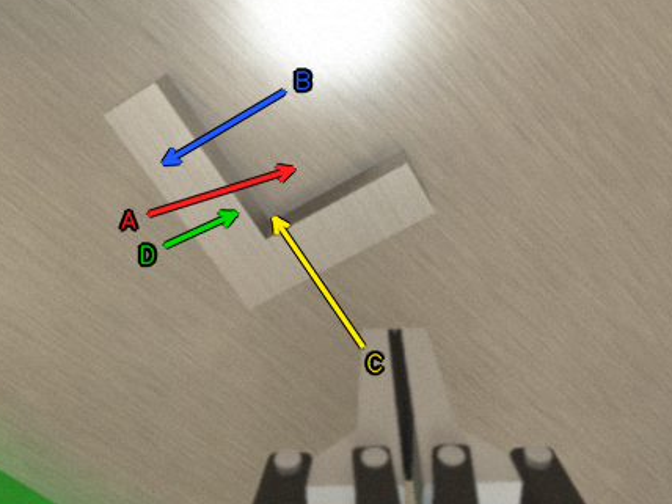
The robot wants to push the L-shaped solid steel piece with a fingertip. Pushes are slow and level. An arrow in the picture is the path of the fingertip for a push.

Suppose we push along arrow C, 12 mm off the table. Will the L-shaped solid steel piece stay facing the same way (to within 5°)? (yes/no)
yes
